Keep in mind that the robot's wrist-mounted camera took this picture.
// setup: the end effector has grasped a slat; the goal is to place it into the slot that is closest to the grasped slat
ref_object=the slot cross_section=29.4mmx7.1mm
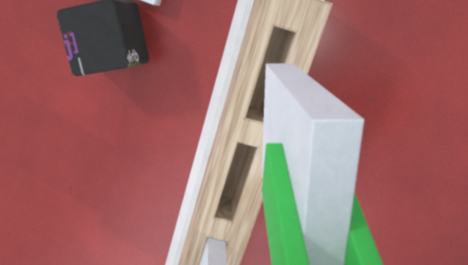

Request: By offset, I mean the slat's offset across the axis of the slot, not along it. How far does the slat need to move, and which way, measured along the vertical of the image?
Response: 6 mm toward the top
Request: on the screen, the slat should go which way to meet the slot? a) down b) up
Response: b
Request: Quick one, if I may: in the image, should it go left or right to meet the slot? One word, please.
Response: right
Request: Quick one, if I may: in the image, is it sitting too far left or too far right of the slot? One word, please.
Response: left
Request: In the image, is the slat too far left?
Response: Yes
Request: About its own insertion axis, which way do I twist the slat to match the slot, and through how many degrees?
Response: Clockwise, through 16 degrees.
